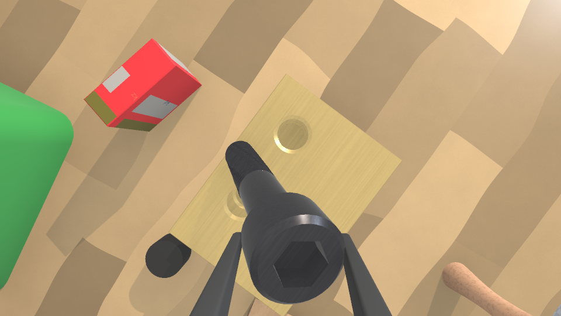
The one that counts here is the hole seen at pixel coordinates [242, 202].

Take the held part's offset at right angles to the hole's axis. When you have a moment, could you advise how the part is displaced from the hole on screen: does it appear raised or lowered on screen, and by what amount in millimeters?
Raised, 26.3 mm
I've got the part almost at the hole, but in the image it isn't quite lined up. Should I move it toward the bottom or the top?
bottom
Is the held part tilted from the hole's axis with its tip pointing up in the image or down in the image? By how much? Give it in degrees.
14° up
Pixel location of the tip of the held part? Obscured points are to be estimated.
(239, 154)
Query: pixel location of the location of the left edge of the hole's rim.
(226, 202)
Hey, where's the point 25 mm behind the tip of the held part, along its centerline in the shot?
(247, 168)
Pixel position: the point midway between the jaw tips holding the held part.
(290, 237)
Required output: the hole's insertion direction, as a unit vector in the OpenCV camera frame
[0.01, -0.02, 1.00]
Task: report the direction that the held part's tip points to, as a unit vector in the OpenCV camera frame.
[-0.26, -0.26, 0.93]
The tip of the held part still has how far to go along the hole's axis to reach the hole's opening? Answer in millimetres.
Hard to tell when looking along the axis: roughly 2 to 21 mm. A side view would settle it.
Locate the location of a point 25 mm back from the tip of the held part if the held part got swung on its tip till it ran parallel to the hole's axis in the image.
(232, 155)
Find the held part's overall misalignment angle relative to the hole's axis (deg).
21
